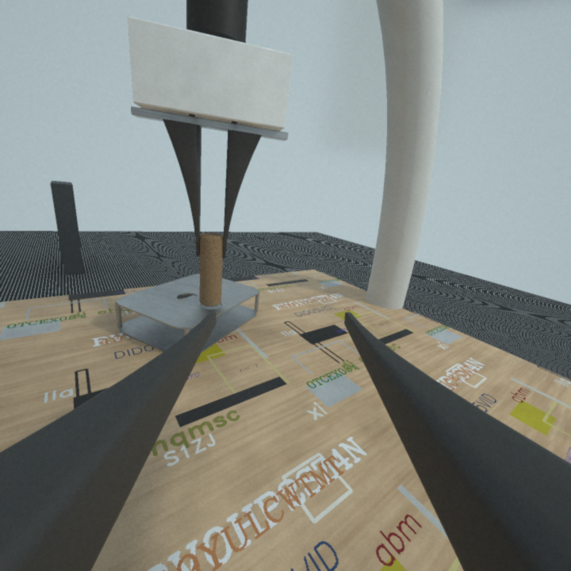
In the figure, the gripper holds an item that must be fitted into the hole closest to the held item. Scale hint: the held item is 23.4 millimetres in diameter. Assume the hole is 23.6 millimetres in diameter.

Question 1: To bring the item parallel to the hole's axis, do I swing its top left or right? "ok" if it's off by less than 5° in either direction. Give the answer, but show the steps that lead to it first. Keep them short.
Leading end at x=210, y=303
50 mm back along its center line: x=211, y=259
If it were straight, that would be at x=211, y=259
The difference has a component of 0.6 px left
At about 0.98 px/mm, that's 0.6 / 0.98 = 0.6 mm
Its top leans asin(0.6 / 50) = 1° that way, so its leading end points right
Final answer: ok
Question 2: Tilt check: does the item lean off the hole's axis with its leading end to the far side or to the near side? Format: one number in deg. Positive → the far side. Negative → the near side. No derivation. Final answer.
0
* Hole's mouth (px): x=211, y=304
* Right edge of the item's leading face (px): x=219, y=303
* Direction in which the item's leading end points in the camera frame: [-0.11, 0.93, 0.34]
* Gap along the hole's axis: 2.4 mm
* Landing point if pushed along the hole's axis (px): x=210, y=304
